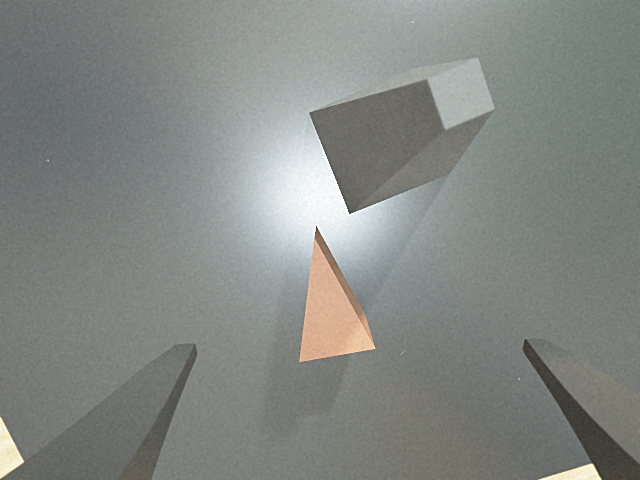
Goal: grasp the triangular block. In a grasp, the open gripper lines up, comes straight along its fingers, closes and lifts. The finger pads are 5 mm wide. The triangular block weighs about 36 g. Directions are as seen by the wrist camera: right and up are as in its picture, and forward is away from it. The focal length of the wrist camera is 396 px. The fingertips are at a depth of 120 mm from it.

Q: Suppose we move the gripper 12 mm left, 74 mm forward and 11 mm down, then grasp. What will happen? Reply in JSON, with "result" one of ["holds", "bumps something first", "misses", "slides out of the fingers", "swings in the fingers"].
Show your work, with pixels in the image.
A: Open fingertips: [219, 329] and [421, 326]
Their height above the table: 23 mm
Way in: clear.
The fingers overlap it by 22 mm from their tips.
Width at the pads: 33 mm
Once gripped, the pads press on it head-on.
Weight: about 36 g
Center of mass: [329, 301]
The pads can hold that.
Answer: {"result": "holds"}

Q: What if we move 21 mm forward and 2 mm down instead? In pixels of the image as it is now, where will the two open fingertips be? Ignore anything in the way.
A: [213, 336] and [492, 333]

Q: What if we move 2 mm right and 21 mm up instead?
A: [203, 281] and [530, 275]

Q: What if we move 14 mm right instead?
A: [242, 348] and [570, 343]

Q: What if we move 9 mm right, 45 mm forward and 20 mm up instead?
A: [250, 270] and [488, 266]

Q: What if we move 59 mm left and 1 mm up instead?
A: [0, 344] and [326, 339]

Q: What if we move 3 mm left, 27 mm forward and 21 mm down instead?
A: [211, 386] and [479, 383]

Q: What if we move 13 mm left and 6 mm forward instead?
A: [161, 343] and [472, 338]

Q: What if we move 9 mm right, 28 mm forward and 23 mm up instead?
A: [243, 265] and [508, 261]
